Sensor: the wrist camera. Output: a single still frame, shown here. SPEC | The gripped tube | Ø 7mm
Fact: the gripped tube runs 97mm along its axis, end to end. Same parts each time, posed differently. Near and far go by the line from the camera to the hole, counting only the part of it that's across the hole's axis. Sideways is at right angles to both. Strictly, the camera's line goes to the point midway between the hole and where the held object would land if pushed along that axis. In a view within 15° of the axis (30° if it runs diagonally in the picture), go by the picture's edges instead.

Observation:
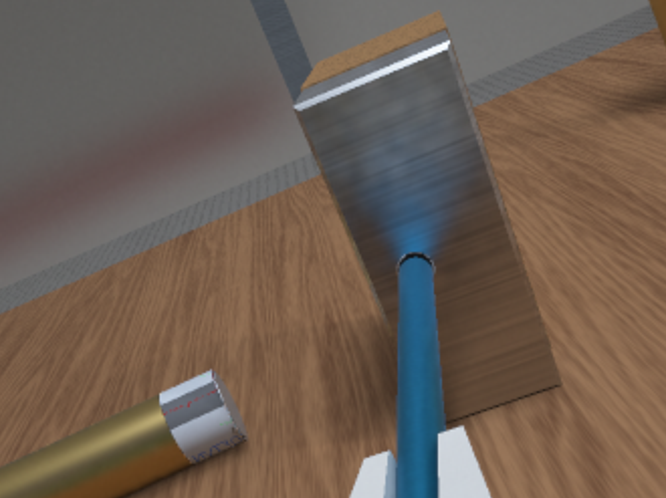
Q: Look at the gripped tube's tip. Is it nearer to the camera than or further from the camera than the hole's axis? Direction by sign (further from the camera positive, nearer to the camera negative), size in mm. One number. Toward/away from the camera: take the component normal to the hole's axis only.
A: 0.0

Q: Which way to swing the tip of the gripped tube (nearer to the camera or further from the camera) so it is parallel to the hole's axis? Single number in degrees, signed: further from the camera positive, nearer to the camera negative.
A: 0.0

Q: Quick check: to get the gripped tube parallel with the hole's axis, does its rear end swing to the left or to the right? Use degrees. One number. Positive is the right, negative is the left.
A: 0.0
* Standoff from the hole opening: 2.2 mm

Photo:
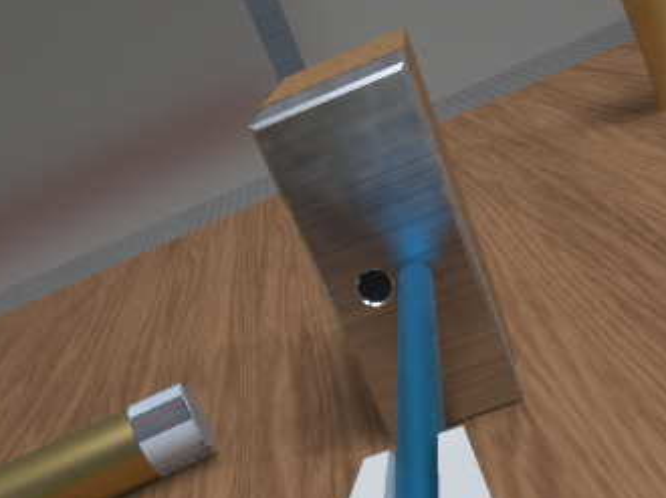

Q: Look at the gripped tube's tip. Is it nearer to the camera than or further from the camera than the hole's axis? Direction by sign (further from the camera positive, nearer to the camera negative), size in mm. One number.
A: -2.5

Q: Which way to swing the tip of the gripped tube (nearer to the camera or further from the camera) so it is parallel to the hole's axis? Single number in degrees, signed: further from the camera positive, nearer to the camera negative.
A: -0.8

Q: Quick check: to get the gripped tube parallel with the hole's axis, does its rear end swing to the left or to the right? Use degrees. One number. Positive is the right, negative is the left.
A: 0.0
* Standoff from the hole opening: 1.7 mm

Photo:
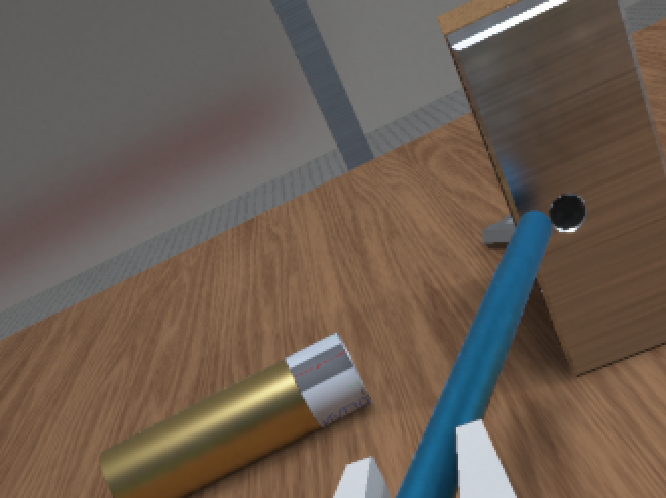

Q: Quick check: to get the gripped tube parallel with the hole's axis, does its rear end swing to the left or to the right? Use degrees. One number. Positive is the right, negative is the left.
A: 17.5
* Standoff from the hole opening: 9.8 mm

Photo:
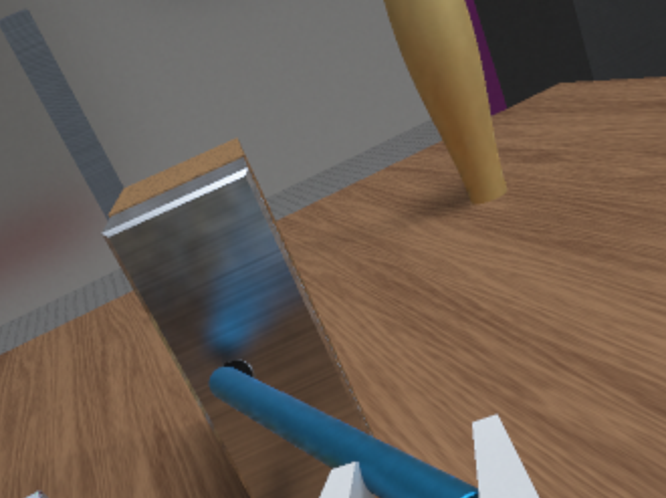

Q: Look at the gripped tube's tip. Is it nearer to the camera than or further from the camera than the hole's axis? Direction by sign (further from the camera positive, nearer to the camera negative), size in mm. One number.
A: -2.3

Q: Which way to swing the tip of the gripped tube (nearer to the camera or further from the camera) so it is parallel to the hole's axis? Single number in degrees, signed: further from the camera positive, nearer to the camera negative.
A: -8.8

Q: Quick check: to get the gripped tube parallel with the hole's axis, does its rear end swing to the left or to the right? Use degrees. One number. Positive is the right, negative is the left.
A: -16.0
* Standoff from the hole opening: 10.1 mm
